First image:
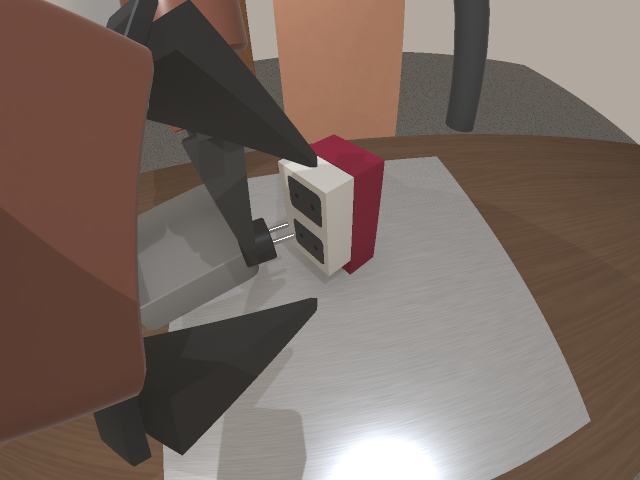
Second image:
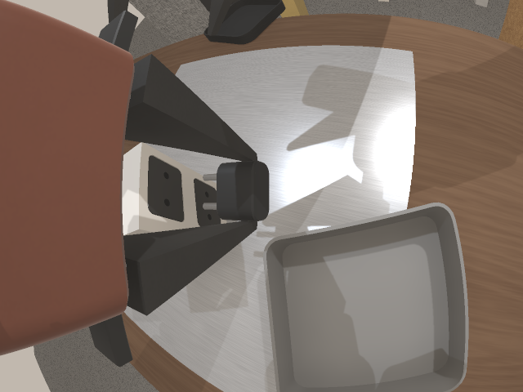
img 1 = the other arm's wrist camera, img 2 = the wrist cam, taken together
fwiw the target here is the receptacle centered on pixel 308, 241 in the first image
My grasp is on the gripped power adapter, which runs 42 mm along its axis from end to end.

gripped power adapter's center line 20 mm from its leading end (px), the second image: [229, 191]
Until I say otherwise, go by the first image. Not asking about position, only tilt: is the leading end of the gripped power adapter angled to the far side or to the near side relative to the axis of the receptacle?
near side
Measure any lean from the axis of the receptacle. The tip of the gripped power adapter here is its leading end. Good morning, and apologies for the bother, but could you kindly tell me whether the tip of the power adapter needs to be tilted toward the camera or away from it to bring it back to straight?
Away
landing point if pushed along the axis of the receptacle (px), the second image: [187, 198]
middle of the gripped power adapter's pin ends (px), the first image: [291, 229]
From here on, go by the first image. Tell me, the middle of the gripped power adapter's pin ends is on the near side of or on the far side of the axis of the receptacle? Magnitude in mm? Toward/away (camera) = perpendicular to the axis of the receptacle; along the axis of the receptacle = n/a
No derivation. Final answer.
18.4 mm to the near side
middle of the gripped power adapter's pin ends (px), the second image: [204, 191]
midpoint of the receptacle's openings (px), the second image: [208, 205]
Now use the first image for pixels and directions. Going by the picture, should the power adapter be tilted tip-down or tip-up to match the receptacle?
tip-up
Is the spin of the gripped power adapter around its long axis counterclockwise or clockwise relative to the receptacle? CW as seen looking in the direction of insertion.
counterclockwise
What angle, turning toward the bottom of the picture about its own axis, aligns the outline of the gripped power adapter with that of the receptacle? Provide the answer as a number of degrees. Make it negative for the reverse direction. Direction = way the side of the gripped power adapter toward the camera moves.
16
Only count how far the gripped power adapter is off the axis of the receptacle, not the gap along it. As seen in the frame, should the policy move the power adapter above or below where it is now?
Below
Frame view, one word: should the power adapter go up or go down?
down
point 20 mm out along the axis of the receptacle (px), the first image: [290, 253]
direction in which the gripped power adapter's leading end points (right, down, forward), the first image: [0.92, -0.33, 0.20]
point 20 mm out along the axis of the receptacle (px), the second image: [229, 197]
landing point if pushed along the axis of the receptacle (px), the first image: [305, 220]
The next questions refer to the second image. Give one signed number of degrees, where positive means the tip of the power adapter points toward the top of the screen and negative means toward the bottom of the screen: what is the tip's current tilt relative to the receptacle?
17
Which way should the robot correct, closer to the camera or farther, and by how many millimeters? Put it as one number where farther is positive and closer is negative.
+22.2 mm
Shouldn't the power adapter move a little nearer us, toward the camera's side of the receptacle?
No
